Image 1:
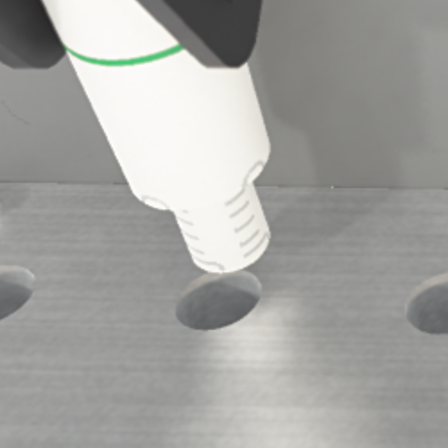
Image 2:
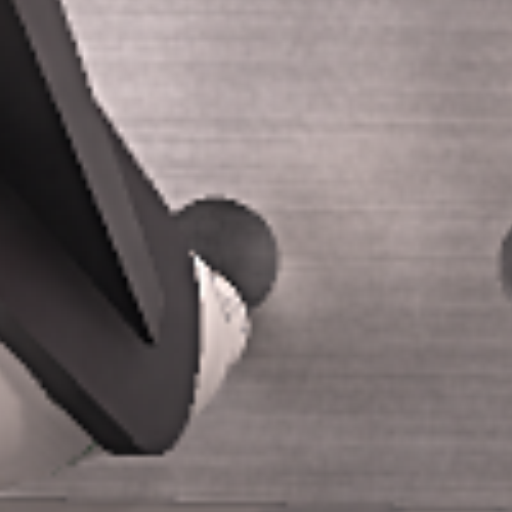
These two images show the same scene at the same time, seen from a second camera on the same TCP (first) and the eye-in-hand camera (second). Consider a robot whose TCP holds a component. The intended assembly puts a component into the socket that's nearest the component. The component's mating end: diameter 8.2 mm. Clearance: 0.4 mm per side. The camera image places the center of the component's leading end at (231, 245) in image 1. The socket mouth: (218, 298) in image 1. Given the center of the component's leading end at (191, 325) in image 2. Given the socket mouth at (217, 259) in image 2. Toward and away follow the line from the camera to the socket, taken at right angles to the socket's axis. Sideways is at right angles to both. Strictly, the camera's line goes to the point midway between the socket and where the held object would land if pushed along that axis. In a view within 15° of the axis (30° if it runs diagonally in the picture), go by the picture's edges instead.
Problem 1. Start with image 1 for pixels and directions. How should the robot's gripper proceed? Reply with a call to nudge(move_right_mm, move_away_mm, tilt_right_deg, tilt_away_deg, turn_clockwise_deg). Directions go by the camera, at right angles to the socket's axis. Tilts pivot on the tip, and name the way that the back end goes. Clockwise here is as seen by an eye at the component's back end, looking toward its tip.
nudge(-2.8, -3.6, 3, 3, 0)

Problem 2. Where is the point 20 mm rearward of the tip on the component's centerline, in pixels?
(181, 110)

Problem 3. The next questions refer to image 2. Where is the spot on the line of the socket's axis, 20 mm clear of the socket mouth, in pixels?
(110, 283)

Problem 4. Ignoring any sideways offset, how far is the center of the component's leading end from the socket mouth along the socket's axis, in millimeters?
3.6 mm

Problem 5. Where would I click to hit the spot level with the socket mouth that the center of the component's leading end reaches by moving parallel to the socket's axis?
(208, 320)

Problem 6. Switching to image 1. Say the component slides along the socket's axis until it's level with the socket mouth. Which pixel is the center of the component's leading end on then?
(238, 268)

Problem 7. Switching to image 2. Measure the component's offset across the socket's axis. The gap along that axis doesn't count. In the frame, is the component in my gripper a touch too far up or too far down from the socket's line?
down

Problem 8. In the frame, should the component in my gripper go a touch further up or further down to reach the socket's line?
up
